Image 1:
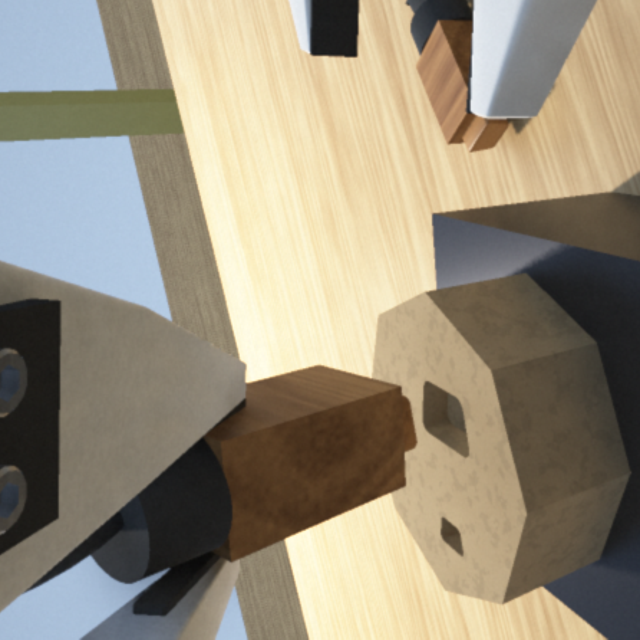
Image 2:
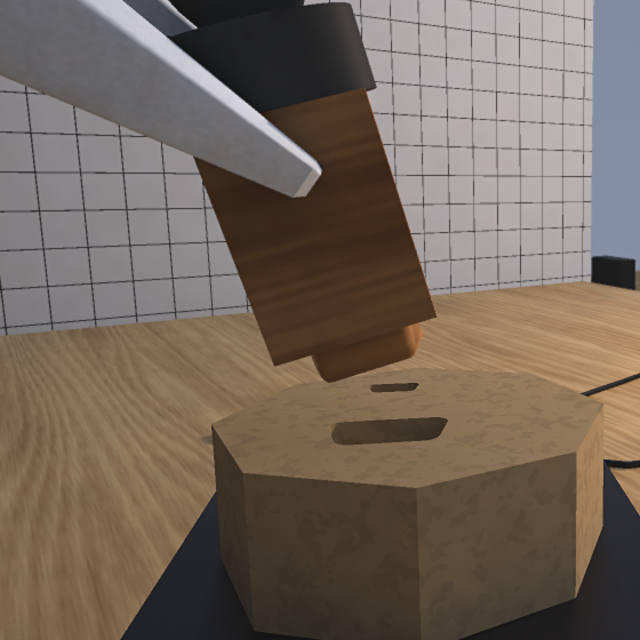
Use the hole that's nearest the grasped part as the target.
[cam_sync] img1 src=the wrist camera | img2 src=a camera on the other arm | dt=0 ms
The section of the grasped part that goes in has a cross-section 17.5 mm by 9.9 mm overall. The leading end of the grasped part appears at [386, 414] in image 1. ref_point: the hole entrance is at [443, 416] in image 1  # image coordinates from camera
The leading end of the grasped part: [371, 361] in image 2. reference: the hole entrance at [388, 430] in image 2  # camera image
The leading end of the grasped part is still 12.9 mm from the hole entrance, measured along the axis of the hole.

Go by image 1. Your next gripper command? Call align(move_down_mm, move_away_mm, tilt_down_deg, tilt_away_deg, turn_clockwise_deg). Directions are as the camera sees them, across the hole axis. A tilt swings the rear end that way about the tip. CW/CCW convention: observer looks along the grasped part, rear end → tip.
align(3.5, 3.8, -3, 16, 2)
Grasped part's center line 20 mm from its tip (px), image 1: [294, 445]
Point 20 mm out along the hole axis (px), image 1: [349, 444]
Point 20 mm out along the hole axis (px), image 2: [384, 311]
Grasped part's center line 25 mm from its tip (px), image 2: [317, 206]
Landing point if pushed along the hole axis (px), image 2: [374, 440]
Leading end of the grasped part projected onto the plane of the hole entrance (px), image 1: [447, 397]
